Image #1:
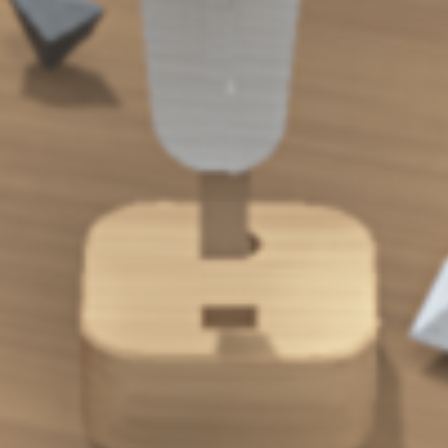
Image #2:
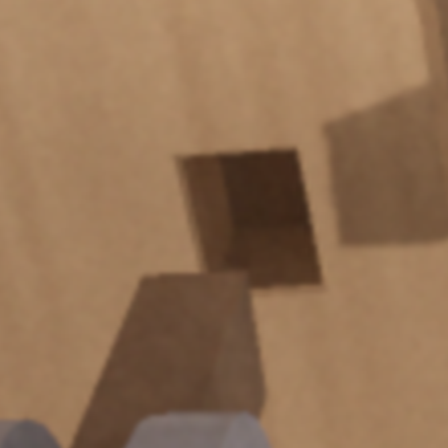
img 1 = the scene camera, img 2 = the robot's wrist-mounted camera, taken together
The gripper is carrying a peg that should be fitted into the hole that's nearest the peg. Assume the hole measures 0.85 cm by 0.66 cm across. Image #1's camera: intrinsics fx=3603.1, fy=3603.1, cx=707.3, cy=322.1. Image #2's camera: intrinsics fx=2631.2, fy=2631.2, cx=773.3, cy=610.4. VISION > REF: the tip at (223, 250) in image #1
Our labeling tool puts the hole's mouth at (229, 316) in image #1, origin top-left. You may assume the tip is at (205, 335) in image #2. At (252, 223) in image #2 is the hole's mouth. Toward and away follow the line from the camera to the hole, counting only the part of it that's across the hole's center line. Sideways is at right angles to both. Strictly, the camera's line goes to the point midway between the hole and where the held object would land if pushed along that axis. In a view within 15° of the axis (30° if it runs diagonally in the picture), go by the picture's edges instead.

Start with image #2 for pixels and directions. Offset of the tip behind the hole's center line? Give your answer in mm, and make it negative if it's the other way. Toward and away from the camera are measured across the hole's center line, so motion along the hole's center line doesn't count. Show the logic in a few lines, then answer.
Image #2: tip at (205, 335), hole at (252, 223)
Image #1: tip at (223, 250), hole at (229, 316)
Let g be the gap along the axis, d the offset away from image #2's camera, and s the offset to the right in image #2
s ≈ -0.3 mm
In image #2 it looks 6.5 mm out along the axis: 0.47 g + 0.89 d = 6.5
In image #1 it looks 10.2 mm out along the axis: 0.85 g + 0.25 d - 0.46 s = 10.2
Solving: g = 11.5 mm, d = 1.2 mm
Answer: 1.2

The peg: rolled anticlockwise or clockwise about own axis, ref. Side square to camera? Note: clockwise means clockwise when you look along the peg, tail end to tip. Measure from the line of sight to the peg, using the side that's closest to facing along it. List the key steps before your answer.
Across its tip, its midline runs from (153, 337) to (257, 334)
Square to the camera, that would run from (155, 317) to (255, 354)
So it's rolled about 26° anticlockwise
Answer: Anticlockwise

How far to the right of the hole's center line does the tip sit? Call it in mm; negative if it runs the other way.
-0.3
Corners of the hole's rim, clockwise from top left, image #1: (202, 304), (257, 305), (257, 327), (201, 327)
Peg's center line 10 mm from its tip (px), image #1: (224, 194)
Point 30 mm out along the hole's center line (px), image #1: (231, 149)
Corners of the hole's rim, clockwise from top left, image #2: (180, 158), (296, 150), (323, 286), (210, 295)
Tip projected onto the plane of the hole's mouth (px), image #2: (240, 240)
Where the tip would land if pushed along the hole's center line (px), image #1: (223, 313)
